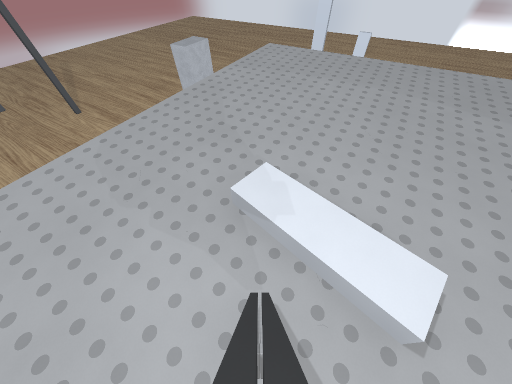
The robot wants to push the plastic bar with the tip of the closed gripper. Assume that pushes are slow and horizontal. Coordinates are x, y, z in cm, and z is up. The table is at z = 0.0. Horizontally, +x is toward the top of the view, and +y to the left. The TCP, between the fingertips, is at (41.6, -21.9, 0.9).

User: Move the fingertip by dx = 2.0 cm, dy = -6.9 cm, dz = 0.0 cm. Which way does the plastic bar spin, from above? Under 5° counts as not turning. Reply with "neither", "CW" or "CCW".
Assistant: CCW

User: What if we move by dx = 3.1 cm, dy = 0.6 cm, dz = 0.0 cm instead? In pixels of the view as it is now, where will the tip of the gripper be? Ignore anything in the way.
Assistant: (248, 244)
